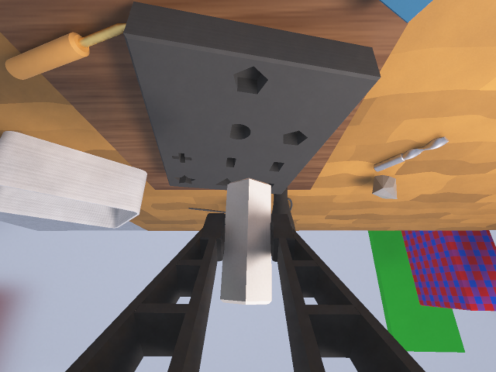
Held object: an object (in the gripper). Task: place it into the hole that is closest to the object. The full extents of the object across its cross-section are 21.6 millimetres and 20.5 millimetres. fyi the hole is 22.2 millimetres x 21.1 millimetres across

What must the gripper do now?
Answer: Twist the object 10° clockwise, as seen from its back end. Then slide it straight in.

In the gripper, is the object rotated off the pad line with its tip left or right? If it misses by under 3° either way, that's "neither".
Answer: neither

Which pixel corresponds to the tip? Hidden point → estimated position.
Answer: [249, 185]

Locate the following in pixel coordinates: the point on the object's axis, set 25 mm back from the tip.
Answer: [247, 234]

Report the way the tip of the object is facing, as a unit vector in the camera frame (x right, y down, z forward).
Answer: [0.03, -0.93, 0.37]

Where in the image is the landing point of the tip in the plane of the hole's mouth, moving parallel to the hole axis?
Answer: [249, 81]

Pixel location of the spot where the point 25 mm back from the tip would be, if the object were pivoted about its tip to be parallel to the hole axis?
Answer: [248, 234]
